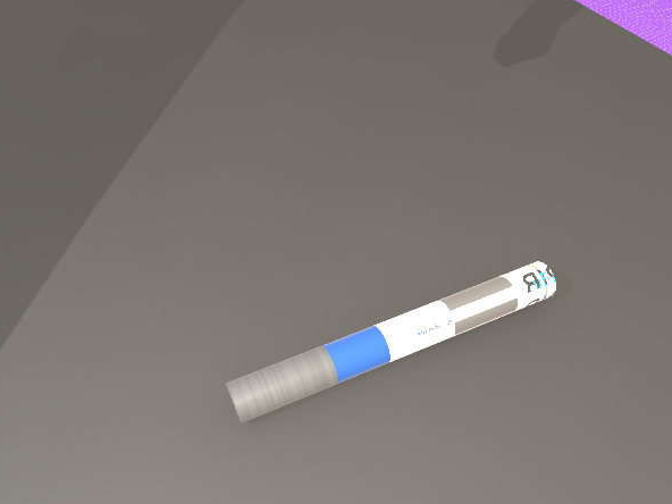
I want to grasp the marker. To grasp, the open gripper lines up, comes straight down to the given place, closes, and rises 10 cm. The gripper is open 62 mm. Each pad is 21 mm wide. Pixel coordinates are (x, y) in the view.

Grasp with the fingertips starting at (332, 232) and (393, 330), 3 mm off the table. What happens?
A finger hits the marker on the way in.
